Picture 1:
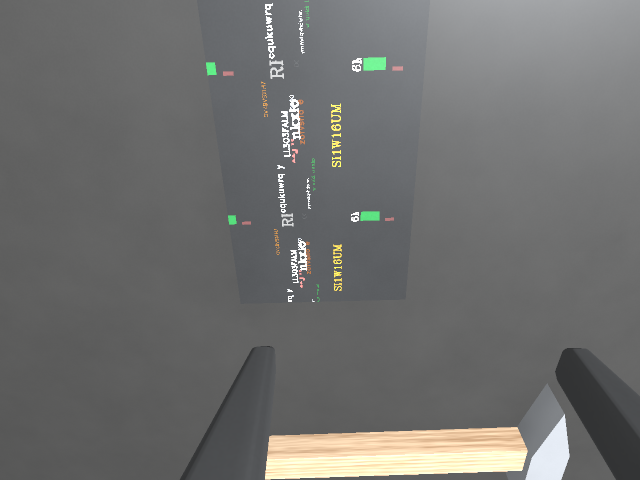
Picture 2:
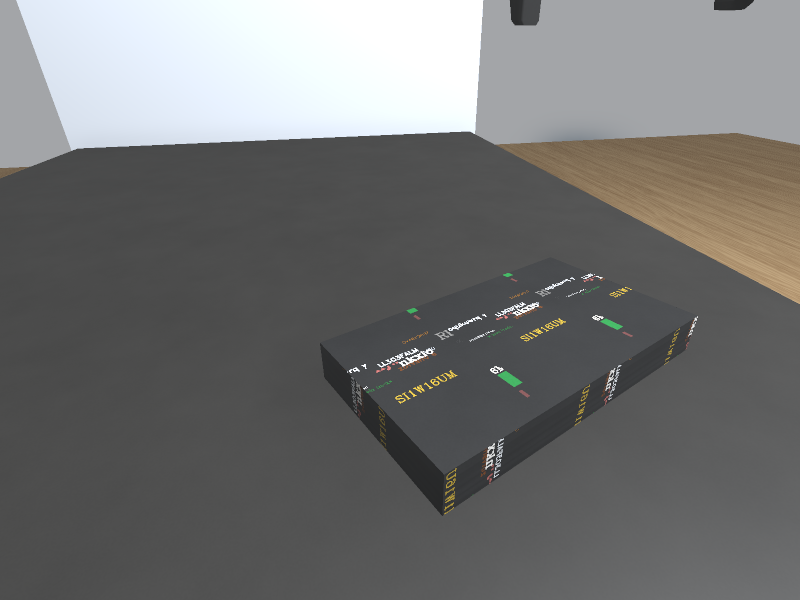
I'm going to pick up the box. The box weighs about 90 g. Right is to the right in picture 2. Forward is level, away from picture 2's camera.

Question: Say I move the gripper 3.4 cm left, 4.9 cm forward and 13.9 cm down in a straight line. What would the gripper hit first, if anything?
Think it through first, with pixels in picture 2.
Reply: Path of the gripper's tip: [608, 18] to [461, 313]
Height above the table: 15.3 cm to 1.4 cm
After 14.4 cm, a finger hits the box at [504, 334].
Answer: The box
